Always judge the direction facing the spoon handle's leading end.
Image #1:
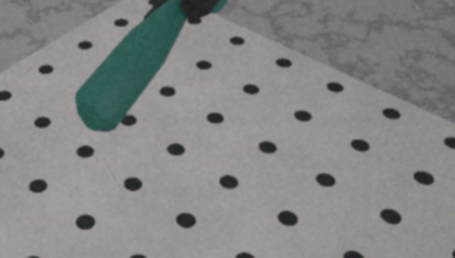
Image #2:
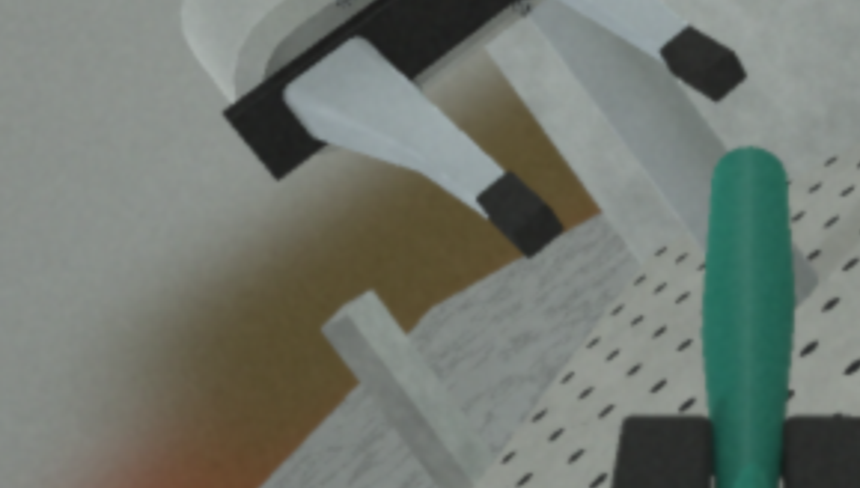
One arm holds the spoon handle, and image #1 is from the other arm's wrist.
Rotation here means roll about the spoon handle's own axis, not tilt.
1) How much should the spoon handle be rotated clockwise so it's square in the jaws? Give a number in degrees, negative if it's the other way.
3
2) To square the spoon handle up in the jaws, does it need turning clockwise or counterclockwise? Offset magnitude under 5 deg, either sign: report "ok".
ok
